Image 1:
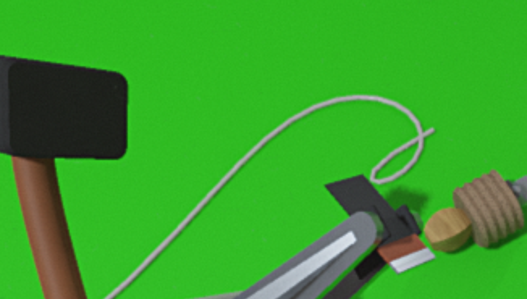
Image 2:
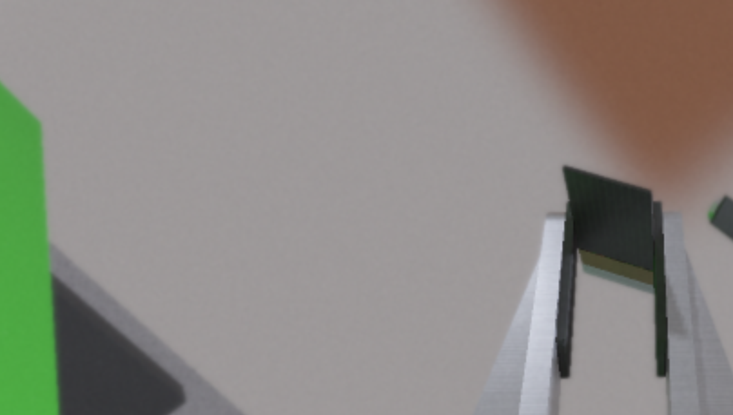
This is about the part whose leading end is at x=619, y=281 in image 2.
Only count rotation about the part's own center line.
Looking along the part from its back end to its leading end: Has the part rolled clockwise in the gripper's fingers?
Yes
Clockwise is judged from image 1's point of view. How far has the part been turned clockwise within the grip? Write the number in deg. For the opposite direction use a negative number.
-20
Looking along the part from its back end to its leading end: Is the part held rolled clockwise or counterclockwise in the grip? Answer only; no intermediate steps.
Clockwise
